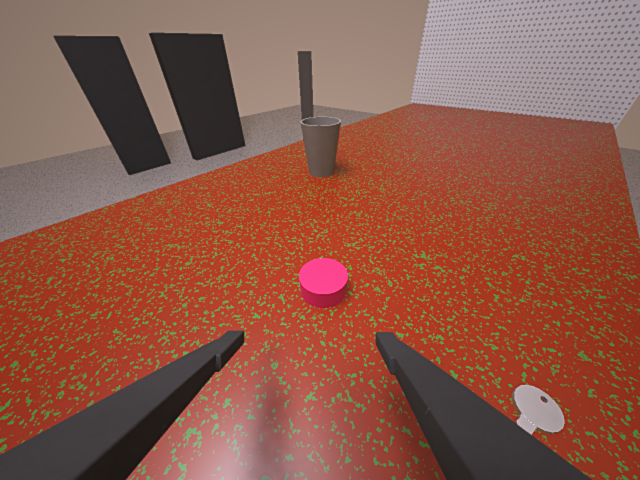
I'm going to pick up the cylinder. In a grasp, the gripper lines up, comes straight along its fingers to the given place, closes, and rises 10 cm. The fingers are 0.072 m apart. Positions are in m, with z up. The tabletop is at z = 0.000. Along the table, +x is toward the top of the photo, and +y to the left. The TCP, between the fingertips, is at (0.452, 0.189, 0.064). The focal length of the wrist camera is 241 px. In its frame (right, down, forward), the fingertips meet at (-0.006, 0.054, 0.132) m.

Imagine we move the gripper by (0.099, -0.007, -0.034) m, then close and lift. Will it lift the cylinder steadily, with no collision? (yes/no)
no
